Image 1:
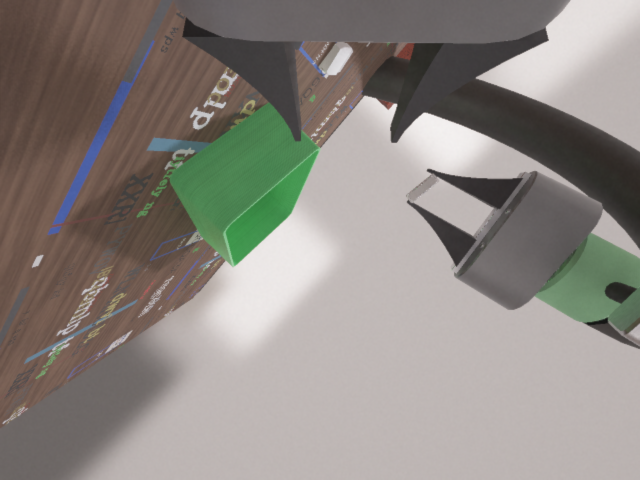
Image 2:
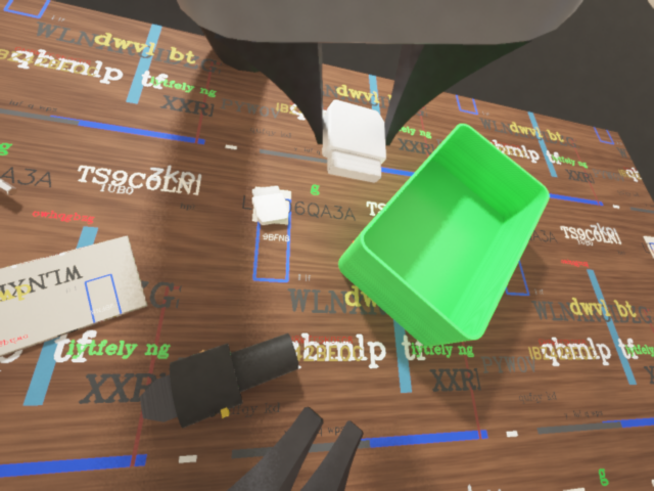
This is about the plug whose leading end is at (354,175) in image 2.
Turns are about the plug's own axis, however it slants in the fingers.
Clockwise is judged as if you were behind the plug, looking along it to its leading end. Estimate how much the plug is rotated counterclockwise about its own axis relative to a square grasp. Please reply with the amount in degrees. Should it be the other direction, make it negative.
19.4
